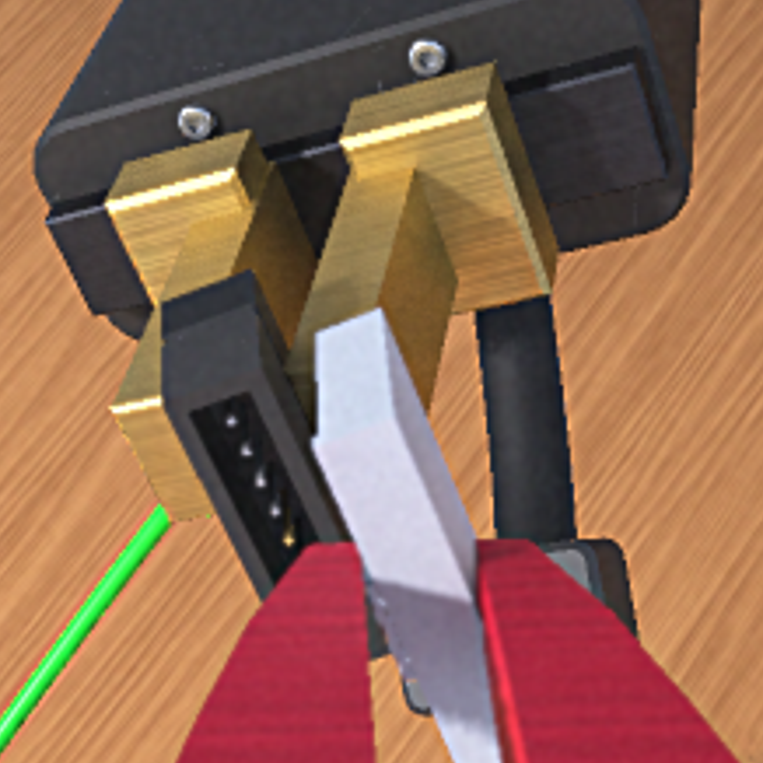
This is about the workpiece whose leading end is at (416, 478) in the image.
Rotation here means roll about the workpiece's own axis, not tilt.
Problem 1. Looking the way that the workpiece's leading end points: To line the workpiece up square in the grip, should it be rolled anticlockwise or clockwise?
Clockwise
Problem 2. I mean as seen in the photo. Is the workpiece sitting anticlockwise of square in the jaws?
Yes
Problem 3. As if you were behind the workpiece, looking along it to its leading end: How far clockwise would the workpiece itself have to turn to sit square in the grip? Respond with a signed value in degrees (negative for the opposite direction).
21
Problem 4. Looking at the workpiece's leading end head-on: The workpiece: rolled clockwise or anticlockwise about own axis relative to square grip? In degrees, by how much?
21° clockwise
